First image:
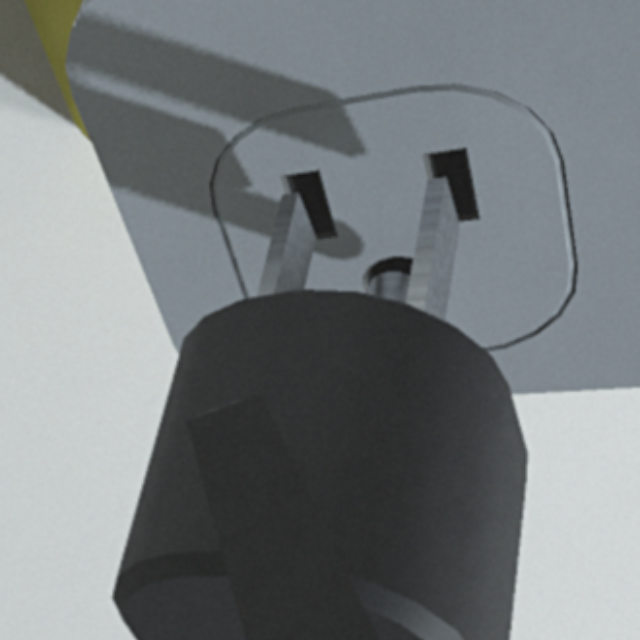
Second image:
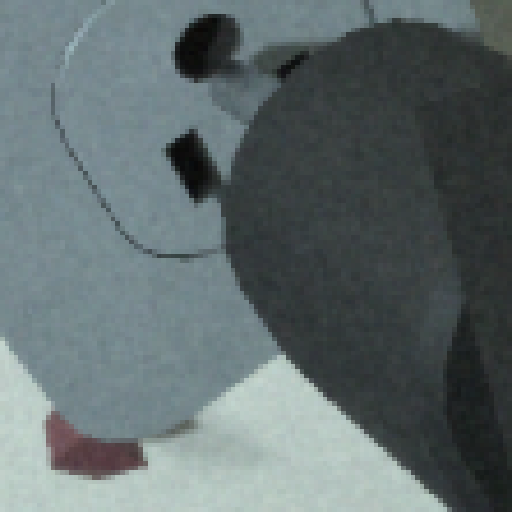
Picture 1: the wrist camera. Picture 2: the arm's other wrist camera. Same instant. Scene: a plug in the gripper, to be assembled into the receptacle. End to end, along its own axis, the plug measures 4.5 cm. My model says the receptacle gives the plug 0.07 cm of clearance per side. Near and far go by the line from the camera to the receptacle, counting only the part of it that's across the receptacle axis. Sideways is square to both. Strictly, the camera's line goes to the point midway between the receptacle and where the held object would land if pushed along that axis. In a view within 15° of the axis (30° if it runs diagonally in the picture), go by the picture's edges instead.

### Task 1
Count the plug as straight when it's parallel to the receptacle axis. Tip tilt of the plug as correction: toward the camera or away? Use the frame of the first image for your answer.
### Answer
As correction, the tip should be tilted 8° away from the camera.
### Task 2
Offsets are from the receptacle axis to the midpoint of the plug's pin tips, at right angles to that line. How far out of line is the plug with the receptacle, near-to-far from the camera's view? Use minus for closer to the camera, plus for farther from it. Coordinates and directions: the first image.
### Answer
-2.3 mm
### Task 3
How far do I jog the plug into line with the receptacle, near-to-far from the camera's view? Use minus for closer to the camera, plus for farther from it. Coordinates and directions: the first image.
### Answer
+2.3 mm
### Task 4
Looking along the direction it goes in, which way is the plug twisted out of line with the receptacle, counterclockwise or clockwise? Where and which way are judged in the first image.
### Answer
It's twisted 2° counterclockwise out of line.
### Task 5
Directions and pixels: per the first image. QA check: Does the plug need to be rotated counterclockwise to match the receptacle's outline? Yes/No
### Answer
No
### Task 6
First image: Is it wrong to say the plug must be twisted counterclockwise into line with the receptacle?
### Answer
Yes
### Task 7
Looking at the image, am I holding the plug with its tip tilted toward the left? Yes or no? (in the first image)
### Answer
No
